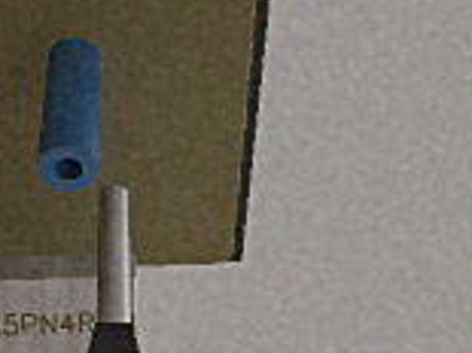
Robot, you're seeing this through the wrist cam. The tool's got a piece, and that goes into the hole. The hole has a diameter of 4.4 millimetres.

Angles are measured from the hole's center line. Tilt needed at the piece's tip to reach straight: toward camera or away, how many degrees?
Away, 4.5°
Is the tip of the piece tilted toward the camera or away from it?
toward
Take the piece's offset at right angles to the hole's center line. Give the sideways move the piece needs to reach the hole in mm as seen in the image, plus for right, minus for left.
-7 mm
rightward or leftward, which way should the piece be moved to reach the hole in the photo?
leftward
